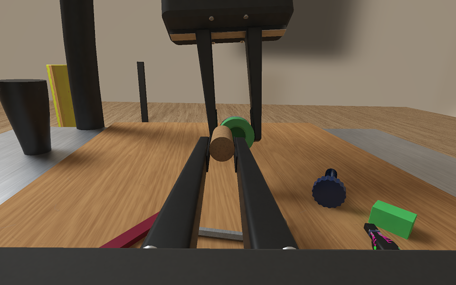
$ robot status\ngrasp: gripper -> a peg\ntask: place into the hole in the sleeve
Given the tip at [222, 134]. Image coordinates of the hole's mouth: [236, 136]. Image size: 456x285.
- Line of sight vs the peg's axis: 11°
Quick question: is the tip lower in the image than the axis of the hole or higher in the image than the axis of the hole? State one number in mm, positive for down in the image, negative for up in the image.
-3.8
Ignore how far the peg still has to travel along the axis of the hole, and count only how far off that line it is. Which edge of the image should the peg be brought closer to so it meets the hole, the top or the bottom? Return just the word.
bottom
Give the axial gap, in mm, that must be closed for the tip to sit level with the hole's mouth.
Unclear from nearly end-on: roughly 0 to 15 mm. A side view would settle it.
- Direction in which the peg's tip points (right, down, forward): [-0.02, -0.23, 0.97]
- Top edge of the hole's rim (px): [236, 127]
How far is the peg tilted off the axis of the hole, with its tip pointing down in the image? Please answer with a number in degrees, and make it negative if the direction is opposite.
0
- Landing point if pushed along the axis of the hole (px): [222, 132]
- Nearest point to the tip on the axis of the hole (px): [236, 139]
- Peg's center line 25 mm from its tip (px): [222, 140]
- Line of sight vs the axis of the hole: 12°
